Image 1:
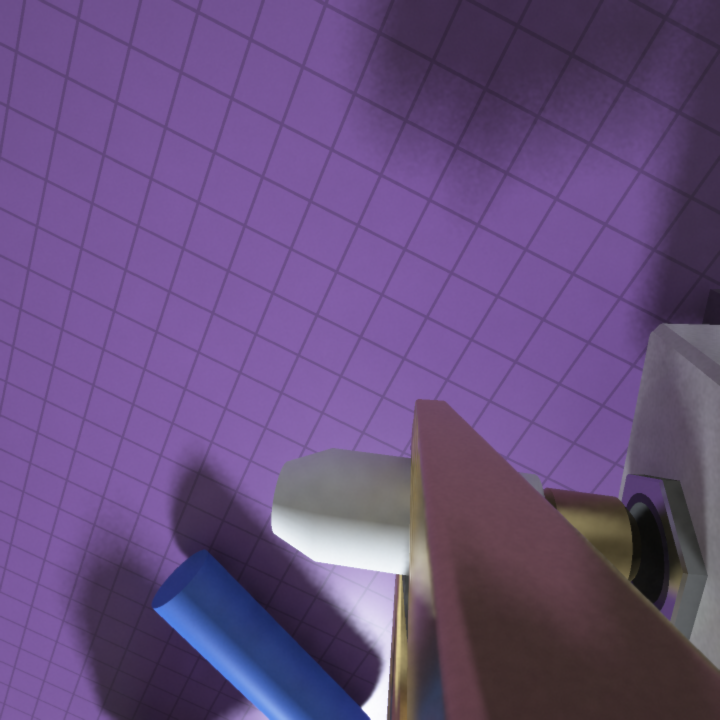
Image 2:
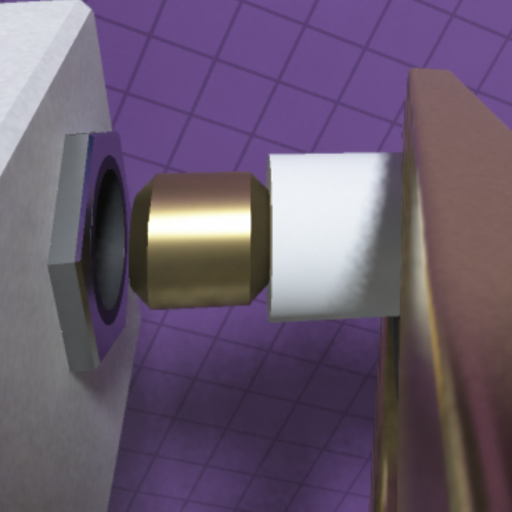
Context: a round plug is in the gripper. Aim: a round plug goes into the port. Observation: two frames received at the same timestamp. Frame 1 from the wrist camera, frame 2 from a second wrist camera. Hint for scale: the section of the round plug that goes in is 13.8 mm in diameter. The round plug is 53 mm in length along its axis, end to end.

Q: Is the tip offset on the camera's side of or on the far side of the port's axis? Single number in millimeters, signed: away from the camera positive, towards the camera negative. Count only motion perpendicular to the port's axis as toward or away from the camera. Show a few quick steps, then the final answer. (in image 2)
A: Image 2: tip at (135, 240), port at (110, 237)
Image 1: tip at (627, 545), port at (643, 551)
Let g be the gap along the axis, d the offset away from image 2's camera, and s the offset downward in image 2
s ≈ 0.6 mm
In image 2 it looks 2.5 mm out along the axis: 0.98 g + 0.21 d = 2.5
In image 1 it looks -0.6 mm across the axis (down is positive): -0.98 d - 0.2 s = -0.6
Solving: g = 2.4 mm, d = 0.5 mm
Final answer: +0.5

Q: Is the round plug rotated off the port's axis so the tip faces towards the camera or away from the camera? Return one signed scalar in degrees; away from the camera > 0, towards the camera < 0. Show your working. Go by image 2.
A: If it were straight, the round plug would be seen about 80° from end-on
It's seen about 83° from end-on
Its back end leans 83 - 80 = 3° away from the camera, so its tip points towards the camera
Final answer: -3

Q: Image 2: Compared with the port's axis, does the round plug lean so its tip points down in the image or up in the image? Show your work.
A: Tip at (135, 240)
20 mm back along its center line: (323, 233)
If it were straight, that would be at (323, 222)
The difference has a component of 11.8 px down in the image
At about 9.57 px/mm, that's 11.8 / 9.57 = 1.2 mm
Its back end leans asin(1.2 / 20) = 3° that way, so its tip points up in the image
Final answer: up

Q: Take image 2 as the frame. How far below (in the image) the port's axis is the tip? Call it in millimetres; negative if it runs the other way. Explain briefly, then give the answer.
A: Tip at (135, 240), port at (110, 237)
Gap along the axis ≈ 2.4 mm
Pushed straight in, it lands at (111, 242)
Its miss has a component of 5.6 px down in the image
Scale that way ≈ 9.99 px/mm
Offset = 5.6 / 9.99 = 0.6 mm
Final answer: +0.6
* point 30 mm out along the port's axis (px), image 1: (439, 535)
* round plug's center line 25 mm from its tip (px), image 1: (458, 521)
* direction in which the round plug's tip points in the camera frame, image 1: [0.99, 0.11, -0.10]
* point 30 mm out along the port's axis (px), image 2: (392, 210)
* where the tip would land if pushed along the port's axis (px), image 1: (644, 547)
